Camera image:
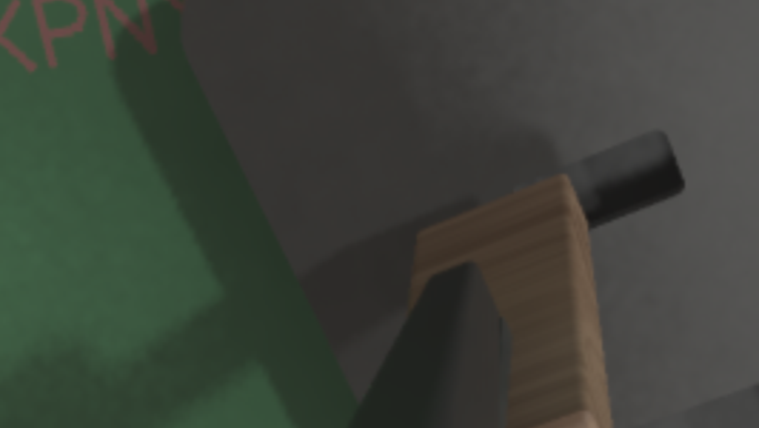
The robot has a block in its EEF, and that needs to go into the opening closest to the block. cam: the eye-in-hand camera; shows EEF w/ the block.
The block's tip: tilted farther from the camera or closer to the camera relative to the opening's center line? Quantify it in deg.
Closer, 4.3°
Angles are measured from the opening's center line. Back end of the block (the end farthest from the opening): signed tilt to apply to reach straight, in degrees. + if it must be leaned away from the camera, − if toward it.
-4.3°
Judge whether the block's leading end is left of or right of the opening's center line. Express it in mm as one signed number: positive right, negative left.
-11
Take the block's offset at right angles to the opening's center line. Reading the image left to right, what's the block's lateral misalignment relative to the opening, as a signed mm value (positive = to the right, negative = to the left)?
-11 mm
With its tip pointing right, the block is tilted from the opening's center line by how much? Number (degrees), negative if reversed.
-1.8
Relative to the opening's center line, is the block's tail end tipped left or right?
Right
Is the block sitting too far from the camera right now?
Yes
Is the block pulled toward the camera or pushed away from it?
pushed
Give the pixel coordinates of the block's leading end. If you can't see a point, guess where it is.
(501, 228)
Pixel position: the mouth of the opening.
(597, 190)
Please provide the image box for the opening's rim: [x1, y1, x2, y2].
[508, 125, 688, 251]
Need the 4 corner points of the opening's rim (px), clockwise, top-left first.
(508, 189), (663, 125), (688, 191), (534, 251)
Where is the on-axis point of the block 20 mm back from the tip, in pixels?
(501, 306)
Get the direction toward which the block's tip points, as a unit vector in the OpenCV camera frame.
[0.05, -0.52, 0.85]
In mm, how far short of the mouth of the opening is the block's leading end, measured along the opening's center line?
11 mm
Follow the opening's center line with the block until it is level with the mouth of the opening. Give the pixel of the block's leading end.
(504, 198)
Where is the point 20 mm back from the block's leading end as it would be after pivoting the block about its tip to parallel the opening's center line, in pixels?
(494, 292)
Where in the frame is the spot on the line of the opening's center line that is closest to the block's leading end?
(600, 219)
